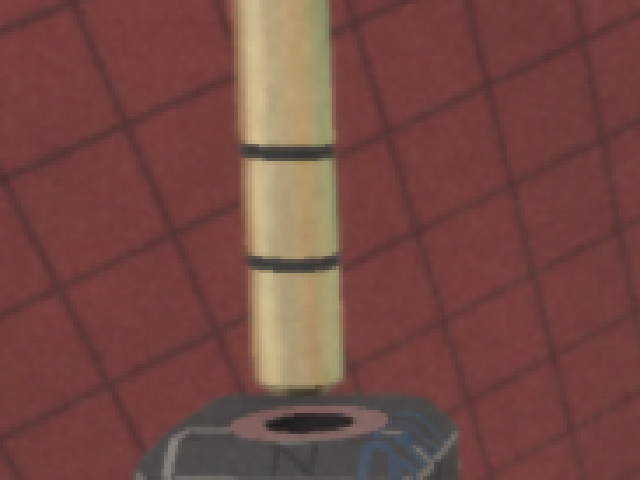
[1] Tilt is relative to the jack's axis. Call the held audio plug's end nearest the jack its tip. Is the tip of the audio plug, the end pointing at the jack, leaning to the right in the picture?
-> No
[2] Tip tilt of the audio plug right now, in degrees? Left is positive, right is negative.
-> +2°
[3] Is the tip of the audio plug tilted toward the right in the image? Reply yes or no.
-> no
